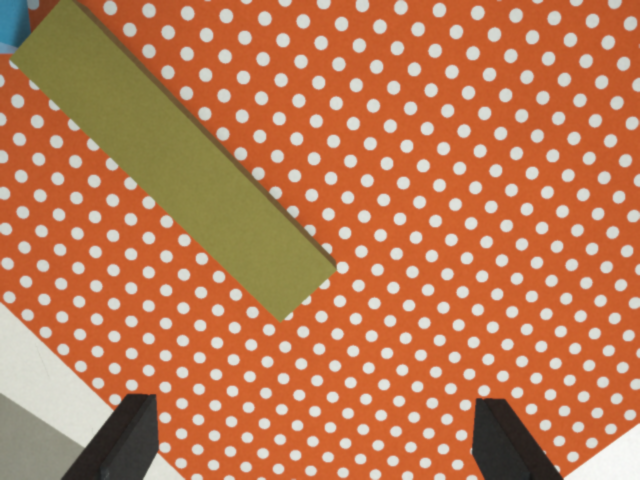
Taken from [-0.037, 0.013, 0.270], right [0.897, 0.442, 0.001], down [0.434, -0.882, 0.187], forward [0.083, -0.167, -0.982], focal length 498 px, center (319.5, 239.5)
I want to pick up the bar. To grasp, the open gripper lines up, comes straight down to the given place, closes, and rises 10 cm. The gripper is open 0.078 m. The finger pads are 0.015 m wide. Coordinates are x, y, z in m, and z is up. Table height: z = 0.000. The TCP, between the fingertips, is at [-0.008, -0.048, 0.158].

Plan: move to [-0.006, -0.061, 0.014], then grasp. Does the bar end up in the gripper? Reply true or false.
false

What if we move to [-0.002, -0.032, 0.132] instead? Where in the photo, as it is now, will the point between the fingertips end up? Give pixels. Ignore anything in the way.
[357, 338]

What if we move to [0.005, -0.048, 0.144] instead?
[357, 415]

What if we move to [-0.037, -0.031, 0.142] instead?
[245, 293]

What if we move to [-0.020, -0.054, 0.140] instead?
[267, 387]

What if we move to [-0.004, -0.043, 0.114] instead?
[333, 343]

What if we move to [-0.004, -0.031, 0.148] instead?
[355, 353]
